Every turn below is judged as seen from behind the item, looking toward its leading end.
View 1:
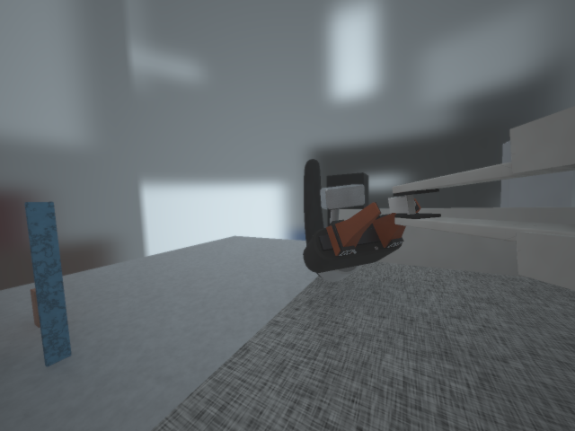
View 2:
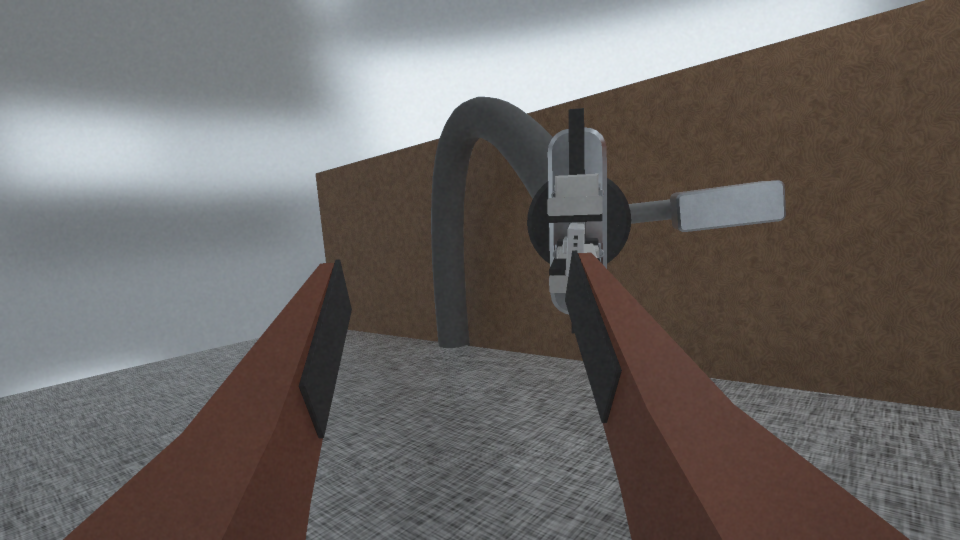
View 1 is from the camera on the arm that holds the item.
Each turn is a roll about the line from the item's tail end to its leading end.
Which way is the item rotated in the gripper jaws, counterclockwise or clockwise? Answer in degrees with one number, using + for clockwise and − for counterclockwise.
-3.6
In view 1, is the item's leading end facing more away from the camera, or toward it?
away
